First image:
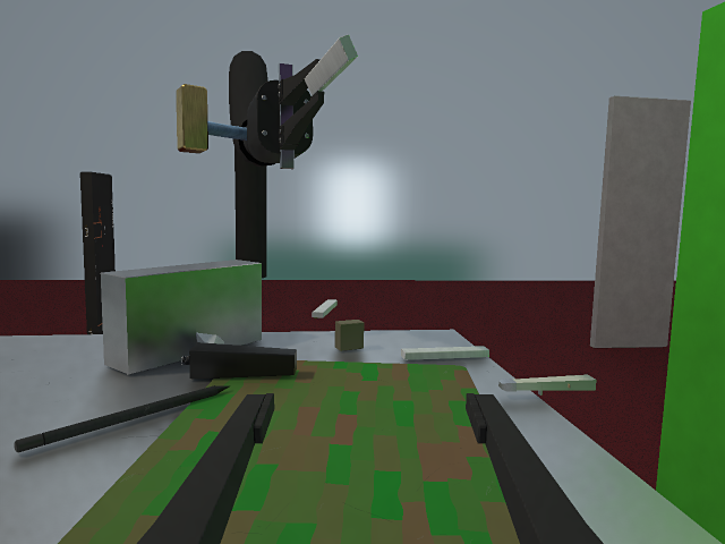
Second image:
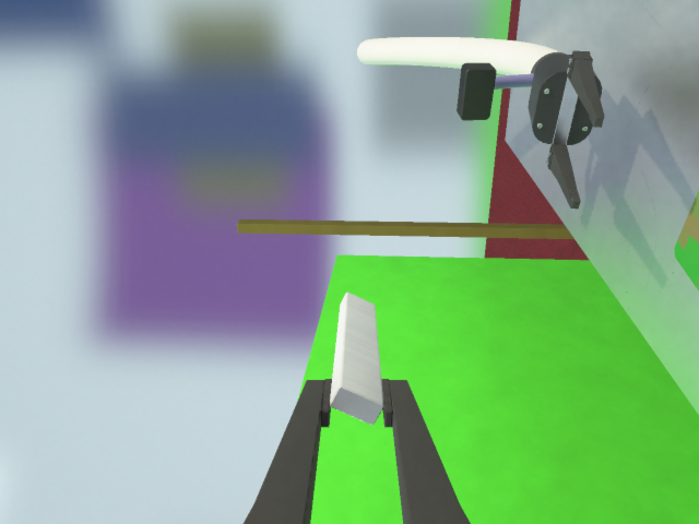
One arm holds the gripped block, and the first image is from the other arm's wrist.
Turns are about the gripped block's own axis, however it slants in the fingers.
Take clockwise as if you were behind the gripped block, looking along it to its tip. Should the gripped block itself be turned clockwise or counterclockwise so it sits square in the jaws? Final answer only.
counterclockwise
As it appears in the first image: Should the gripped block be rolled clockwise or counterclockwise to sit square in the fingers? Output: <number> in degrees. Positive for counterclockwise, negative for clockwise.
-26
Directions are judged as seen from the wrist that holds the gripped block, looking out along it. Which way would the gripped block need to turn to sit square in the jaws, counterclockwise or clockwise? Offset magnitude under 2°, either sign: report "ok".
counterclockwise
